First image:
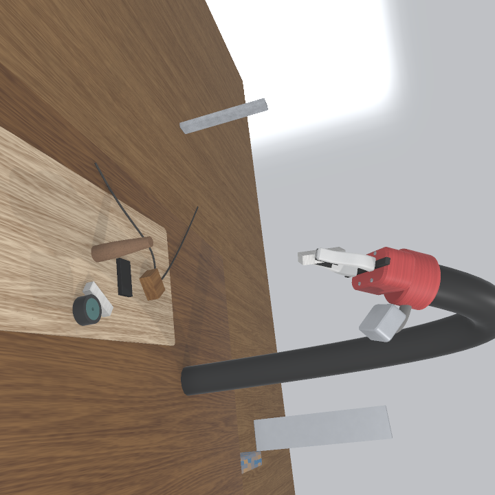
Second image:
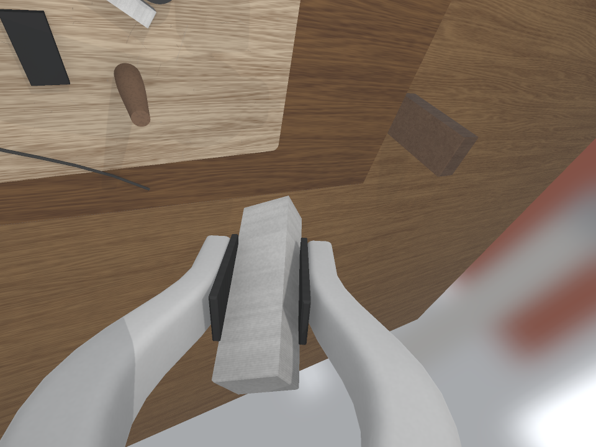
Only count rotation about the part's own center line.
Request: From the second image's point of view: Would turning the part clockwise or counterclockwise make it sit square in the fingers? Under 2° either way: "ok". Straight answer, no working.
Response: clockwise
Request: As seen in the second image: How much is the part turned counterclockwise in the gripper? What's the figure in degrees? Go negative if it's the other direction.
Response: +25
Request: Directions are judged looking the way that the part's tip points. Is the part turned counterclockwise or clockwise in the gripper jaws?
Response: counterclockwise
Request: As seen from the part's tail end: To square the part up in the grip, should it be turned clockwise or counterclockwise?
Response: clockwise
